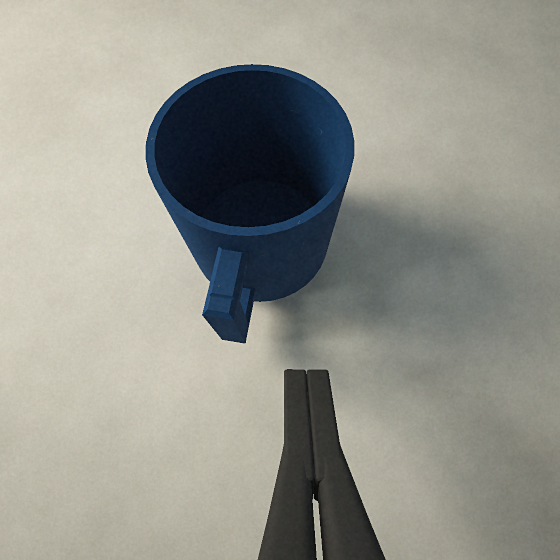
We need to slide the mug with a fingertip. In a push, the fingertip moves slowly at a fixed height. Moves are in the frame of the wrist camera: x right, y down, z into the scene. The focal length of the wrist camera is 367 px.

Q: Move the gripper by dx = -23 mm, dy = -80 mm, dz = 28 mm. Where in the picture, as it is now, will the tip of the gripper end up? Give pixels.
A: (251, 188)

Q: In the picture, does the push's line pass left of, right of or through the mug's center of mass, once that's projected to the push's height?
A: Through it

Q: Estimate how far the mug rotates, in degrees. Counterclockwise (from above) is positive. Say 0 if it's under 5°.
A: 0
